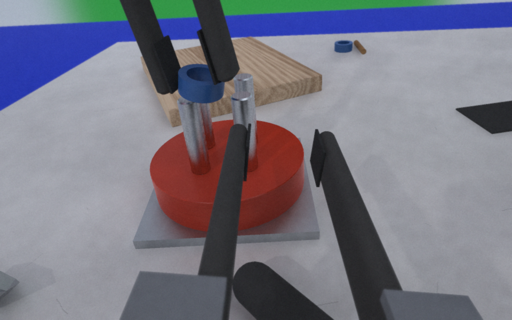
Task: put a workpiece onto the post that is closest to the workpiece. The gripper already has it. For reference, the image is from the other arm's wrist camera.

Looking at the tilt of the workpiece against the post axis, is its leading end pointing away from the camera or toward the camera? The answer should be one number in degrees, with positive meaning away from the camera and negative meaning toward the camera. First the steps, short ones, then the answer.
Leading end at (201, 92)
10 mm back along its center line: (202, 72)
If it were straight, that would be at (197, 71)
The difference has a component of 1.0 px toward the camera
At about 0.7 px/mm, that's 1.0 / 0.7 = 1.4 mm
Its rear end leans asin(1.4 / 10) = 8° that way, so its leading end points away from the camera
Answer: 8
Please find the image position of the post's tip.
(187, 98)
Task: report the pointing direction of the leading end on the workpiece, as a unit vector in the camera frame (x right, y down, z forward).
[-0.15, 0.77, 0.62]
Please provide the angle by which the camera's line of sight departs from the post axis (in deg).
68°
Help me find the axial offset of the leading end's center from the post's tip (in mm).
2.9 mm
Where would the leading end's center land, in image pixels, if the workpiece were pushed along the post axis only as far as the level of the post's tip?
(202, 97)
